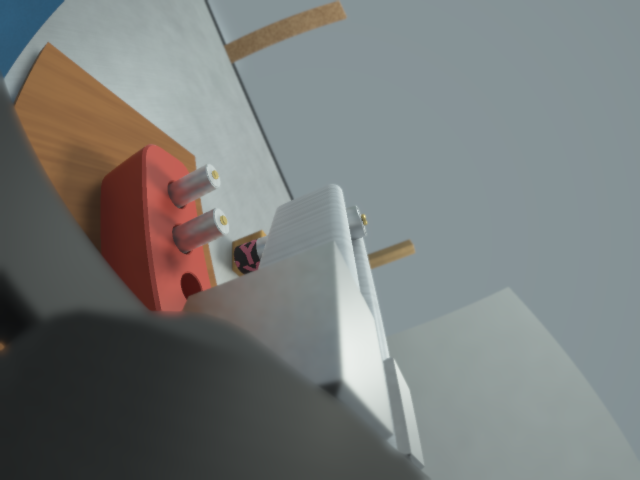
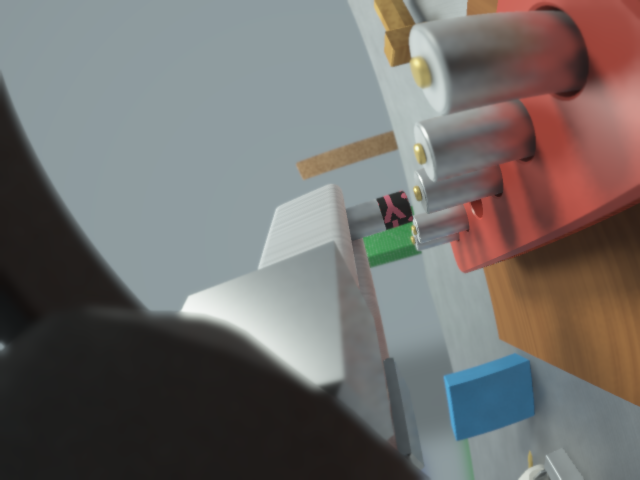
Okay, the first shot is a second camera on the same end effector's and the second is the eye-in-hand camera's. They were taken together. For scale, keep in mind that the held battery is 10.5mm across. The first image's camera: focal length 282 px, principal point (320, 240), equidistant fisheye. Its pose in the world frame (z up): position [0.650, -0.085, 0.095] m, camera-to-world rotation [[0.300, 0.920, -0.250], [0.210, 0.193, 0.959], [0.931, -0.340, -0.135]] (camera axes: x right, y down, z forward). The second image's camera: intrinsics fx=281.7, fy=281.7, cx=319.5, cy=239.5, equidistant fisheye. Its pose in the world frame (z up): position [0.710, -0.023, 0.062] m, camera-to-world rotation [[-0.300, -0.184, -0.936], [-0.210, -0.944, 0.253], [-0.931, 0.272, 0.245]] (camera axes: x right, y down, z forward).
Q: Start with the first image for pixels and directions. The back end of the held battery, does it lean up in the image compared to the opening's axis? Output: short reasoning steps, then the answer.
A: Tip at (241, 260)
30 mm back along its center line: (320, 234)
If it were straight, that would be at (320, 230)
The difference has a component of 3.0 px down in the image
At about 3.07 px/mm, that's 3.0 / 3.07 = 1.0 mm
Its back end leans asin(1.0 / 30) = 2° that way, so its tip points up in the image
=> No
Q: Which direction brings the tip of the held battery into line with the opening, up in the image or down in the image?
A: Down
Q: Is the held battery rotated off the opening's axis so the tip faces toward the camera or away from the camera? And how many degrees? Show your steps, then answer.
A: If it were straight, the held battery would be seen about 66° from end-on
It's seen about 63° from end-on
Its back end leans 66 - 63 = 3° toward the camera, so its tip points away from the camera
=> 3 deg away
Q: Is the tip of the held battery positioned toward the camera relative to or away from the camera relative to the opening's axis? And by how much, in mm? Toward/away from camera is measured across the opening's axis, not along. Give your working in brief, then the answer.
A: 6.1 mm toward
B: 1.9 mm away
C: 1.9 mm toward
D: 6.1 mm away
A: The first image: tip at (241, 260), opening at (192, 288)
The second image: tip at (408, 205), opening at (473, 198)
Let g be the gap along the axis, d the offset away from the first image's camera, and s the offset downward in the first image
s ≈ -3.2 mm
In the first image it looks 19.6 mm out along the axis: 0.81 g + 0.58 d + 0.01 s = 19.6
In the second image it looks -3.7 mm across the axis (down is positive): -0.87 d - 0.5 s = -3.7
Solving: g = 19.9 mm, d = 6.1 mm
=> D
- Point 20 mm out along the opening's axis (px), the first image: (237, 271)
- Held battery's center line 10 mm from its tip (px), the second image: (378, 215)
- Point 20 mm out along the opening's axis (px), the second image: (412, 216)
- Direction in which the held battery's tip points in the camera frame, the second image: [0.93, -0.30, -0.19]
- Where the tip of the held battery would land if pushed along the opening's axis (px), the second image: (465, 189)
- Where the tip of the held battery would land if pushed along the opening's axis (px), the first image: (197, 276)
